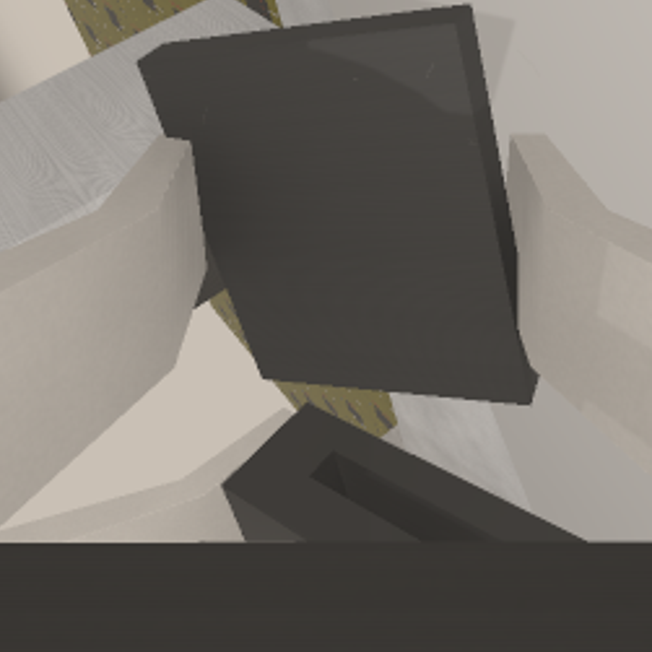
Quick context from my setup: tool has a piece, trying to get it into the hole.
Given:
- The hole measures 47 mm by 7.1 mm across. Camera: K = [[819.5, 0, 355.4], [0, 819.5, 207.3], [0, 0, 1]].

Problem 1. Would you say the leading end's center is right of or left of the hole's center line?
right
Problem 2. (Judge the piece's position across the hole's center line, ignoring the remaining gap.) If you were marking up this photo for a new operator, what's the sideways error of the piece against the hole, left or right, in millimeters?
Right, 2 mm
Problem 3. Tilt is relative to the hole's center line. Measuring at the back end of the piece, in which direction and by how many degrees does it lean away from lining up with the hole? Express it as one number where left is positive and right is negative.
+2°
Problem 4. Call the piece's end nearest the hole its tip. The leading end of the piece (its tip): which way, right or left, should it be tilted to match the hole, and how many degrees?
Left, 2°
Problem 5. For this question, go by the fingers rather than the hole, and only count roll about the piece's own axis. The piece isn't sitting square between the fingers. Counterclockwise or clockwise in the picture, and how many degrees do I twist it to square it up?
Counterclockwise, 23°
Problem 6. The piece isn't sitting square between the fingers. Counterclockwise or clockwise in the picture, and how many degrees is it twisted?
Clockwise, 23°
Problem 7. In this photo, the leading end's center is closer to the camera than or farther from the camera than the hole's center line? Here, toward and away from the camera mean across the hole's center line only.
farther
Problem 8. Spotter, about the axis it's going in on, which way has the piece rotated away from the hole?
Counterclockwise
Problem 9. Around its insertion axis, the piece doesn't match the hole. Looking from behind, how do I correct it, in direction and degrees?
Clockwise by 18°
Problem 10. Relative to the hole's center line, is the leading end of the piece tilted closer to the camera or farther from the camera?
closer
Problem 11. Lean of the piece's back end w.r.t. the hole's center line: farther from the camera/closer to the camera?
farther
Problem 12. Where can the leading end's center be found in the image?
(393, 377)
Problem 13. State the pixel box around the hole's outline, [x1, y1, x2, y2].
[308, 450, 551, 602]
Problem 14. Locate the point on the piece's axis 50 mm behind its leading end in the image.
(309, 97)
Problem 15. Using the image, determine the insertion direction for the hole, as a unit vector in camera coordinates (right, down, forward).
[0.20, 0.83, 0.51]
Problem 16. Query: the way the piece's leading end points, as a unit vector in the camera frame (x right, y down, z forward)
[0.25, 0.85, 0.47]
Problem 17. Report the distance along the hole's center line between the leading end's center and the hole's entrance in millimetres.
27 mm
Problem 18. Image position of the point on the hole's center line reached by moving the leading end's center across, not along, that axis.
(390, 405)
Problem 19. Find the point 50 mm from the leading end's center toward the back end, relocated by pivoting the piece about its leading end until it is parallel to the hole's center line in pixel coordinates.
(324, 100)
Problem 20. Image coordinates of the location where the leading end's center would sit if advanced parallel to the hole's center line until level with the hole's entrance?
(420, 488)
